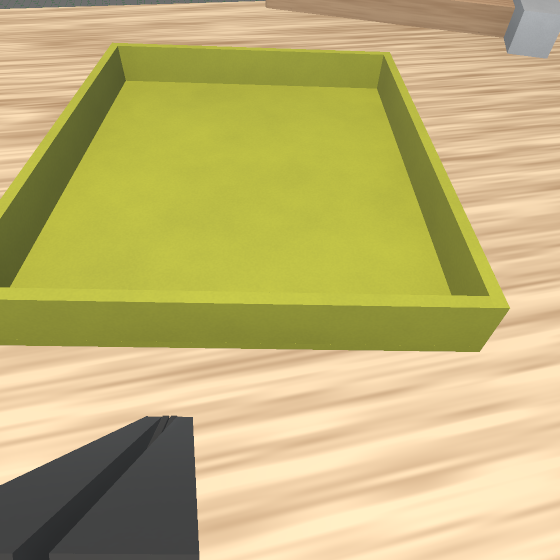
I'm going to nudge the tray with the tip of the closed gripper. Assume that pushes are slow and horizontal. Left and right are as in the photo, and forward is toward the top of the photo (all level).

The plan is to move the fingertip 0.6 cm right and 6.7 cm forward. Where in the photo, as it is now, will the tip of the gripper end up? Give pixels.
(223, 224)

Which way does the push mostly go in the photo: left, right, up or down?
up

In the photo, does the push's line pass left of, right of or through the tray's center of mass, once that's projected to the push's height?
Through it

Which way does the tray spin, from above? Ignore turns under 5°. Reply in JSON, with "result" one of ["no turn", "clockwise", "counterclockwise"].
{"result": "no turn"}
